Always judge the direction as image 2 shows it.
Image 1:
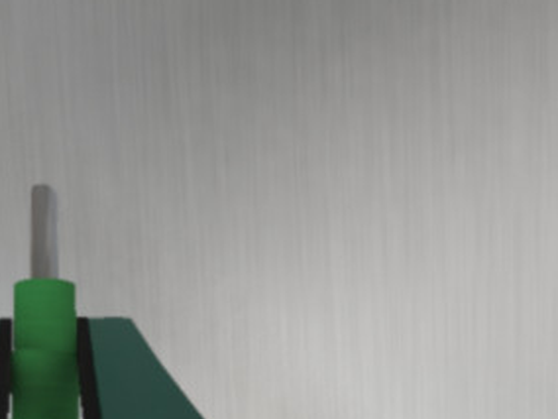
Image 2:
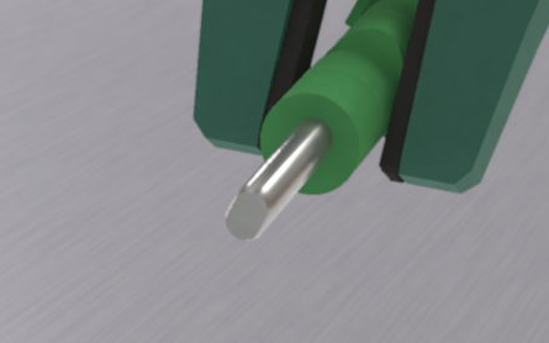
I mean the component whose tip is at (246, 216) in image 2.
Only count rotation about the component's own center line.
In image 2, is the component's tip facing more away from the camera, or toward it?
Toward
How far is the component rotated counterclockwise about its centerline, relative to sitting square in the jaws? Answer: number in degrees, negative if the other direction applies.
-25
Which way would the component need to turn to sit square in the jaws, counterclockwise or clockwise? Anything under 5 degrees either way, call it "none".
Counterclockwise
